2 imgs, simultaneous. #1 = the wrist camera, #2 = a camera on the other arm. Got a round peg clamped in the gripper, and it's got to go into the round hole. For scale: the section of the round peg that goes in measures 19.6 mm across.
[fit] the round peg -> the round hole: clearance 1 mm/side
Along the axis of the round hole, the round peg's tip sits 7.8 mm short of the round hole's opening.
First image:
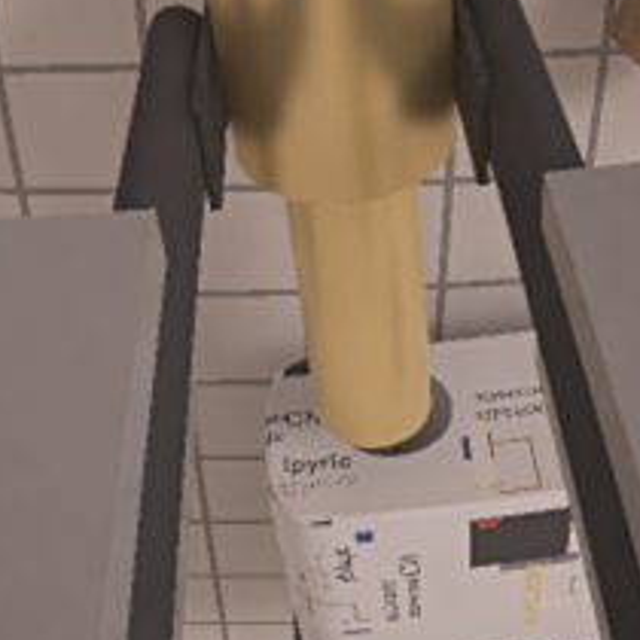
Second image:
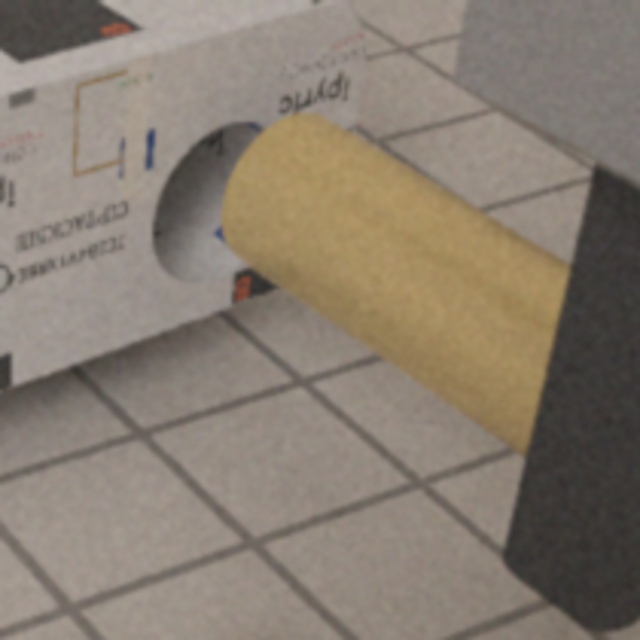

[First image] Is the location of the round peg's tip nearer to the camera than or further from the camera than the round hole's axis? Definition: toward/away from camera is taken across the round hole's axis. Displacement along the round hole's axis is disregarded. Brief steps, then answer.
The first image: tip at (373, 404), round hole at (393, 410)
The second image: tip at (283, 189), round hole at (220, 204)
Let g be the gap along the axis, d the offset away from the first image's camera, and s the offset to the right in the first image
s ≈ -3.3 mm
In the first image it looks 1.5 mm out along the axis: 0.65 g + 0.76 d + 0.01 s = 1.5
In the second image it looks -5.7 mm across the axis (down is positive): 0.78 d + 0.63 s = -5.7
Solving: g = 7.8 mm, d = -4.6 mm
Answer: Nearer
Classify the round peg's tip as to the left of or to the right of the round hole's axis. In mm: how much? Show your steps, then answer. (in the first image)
Tip at (373, 404), round hole at (393, 410)
Gap along the axis ≈ 7.8 mm
Pushed straight in, it lands at (376, 431)
Its miss has a component of 18.6 px to the left
Scale that way ≈ 5.63 px/mm
Offset = 18.6 / 5.63 = 3.3 mm
Answer: 3.3 mm left
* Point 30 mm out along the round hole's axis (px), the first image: (383, 292)
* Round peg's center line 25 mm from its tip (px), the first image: (363, 302)
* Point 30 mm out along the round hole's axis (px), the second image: (379, 311)
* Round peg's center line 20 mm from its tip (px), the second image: (393, 260)
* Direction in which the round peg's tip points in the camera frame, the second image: [-0.58, -0.58, 0.57]
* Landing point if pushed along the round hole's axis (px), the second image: (244, 164)
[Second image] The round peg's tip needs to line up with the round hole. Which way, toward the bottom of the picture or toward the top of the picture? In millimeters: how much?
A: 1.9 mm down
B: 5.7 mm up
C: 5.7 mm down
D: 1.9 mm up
C
